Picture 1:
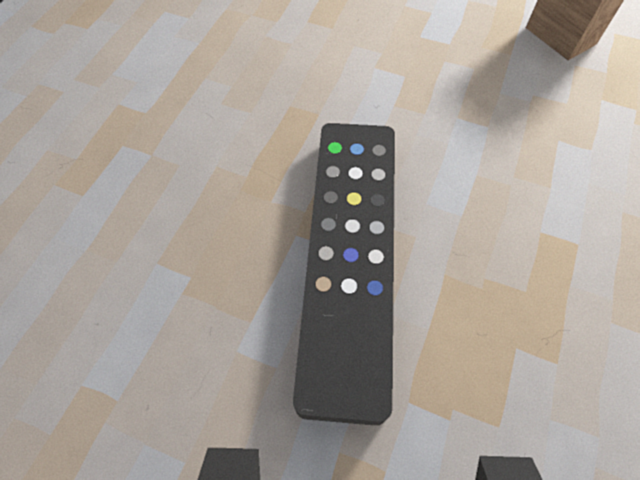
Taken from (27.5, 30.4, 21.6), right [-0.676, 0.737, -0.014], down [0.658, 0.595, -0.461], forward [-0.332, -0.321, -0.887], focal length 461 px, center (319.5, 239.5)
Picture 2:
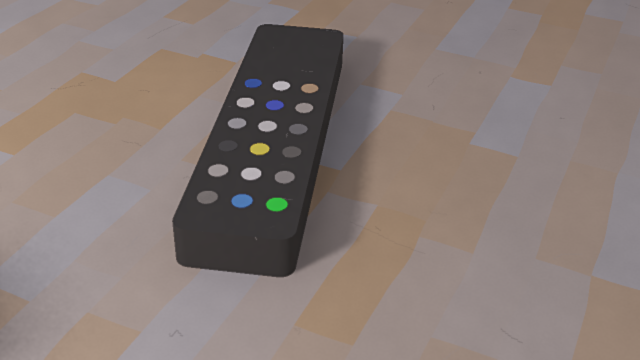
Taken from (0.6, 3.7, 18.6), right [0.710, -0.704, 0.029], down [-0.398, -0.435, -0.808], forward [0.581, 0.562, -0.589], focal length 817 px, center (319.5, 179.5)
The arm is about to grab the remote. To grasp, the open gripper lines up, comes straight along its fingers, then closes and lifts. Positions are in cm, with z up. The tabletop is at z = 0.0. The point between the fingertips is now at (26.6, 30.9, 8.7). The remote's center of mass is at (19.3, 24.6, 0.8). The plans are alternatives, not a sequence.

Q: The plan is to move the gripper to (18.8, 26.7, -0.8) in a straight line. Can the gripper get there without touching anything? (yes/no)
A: no

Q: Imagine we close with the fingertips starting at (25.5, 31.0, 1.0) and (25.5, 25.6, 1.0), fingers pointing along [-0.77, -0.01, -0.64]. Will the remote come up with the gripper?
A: No

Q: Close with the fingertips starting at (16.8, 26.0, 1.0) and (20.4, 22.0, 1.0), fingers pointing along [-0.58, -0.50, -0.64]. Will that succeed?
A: Yes

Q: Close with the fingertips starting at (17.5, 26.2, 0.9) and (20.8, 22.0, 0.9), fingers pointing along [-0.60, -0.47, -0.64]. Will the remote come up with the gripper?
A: Yes

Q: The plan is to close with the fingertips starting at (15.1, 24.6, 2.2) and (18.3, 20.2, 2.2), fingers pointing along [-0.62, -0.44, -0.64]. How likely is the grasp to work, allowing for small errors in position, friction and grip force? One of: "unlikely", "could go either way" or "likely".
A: unlikely

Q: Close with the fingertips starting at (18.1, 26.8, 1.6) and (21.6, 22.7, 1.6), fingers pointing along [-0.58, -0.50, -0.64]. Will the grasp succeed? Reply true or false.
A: true

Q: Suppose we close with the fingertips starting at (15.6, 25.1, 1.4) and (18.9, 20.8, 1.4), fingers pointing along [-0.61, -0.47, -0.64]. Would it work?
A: Yes

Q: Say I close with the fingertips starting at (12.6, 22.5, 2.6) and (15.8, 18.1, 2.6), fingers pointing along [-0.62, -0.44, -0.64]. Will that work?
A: No

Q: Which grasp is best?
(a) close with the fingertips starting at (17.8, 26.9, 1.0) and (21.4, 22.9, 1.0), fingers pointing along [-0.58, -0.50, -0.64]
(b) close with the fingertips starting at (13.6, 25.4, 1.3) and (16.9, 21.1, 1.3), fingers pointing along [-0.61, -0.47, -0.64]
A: (a)

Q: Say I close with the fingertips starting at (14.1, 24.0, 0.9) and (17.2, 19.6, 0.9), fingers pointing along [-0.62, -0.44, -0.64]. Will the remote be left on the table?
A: No.
